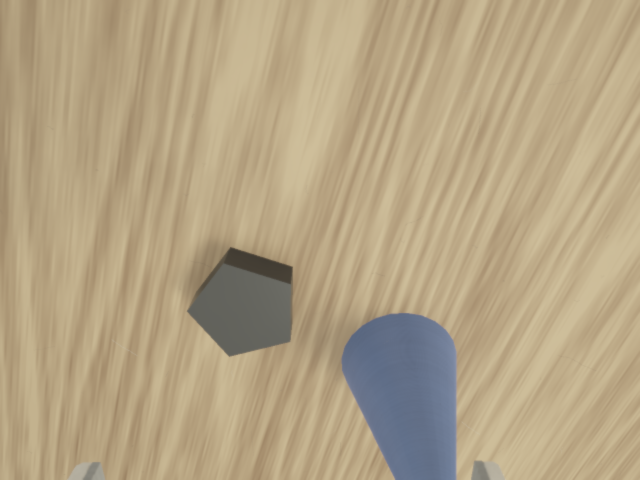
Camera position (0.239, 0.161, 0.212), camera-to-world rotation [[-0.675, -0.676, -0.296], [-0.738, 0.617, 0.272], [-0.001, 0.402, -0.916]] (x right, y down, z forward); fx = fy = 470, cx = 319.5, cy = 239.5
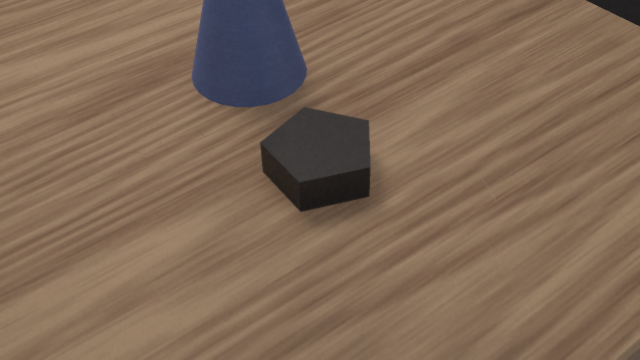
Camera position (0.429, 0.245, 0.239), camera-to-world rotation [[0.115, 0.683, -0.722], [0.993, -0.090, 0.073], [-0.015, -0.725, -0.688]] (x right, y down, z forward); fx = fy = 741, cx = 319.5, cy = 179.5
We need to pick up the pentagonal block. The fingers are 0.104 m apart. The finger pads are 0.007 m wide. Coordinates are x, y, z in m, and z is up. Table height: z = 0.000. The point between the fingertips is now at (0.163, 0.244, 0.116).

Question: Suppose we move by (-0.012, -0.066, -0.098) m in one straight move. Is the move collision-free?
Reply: Yes.

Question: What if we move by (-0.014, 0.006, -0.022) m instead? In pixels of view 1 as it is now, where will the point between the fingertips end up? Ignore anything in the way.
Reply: (306, 446)

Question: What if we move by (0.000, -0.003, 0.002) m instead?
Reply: (293, 470)

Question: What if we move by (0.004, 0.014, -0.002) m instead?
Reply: (244, 477)

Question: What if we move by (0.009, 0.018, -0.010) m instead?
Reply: (226, 455)

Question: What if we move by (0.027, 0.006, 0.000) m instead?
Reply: (200, 427)

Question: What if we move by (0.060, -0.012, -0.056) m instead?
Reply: (203, 223)
